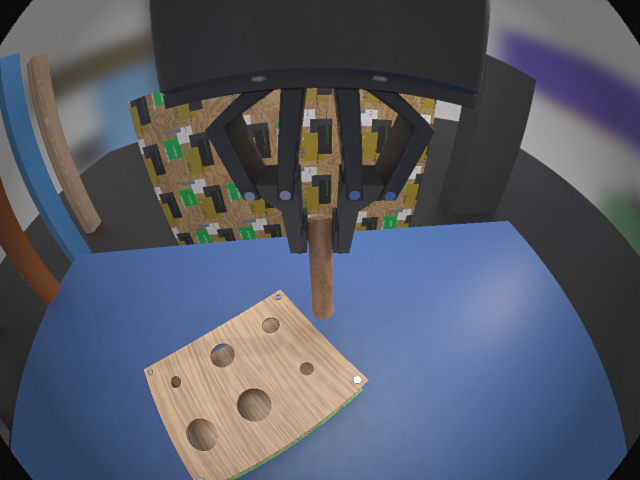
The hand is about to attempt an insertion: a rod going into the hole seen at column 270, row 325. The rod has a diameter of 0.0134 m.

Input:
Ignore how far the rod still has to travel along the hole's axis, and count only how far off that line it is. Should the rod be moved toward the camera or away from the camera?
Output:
away from the camera
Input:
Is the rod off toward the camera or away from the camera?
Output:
toward the camera
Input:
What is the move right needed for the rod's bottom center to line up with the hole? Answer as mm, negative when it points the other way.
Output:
-37.0
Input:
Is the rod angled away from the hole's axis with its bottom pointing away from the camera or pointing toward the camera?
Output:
toward
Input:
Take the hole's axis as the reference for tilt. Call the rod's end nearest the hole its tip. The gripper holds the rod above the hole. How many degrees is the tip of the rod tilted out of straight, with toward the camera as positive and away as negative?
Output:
+20°
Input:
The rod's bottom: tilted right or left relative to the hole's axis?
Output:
left
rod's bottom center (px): (322, 314)
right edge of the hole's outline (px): (279, 323)
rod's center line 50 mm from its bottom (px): (320, 242)
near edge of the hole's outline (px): (271, 333)
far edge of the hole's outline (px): (269, 317)
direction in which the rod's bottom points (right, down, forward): [0.03, 0.93, 0.36]
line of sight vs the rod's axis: 51°
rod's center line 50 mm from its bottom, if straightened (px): (322, 262)
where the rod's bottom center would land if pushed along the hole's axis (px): (322, 328)
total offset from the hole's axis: 38.6 mm
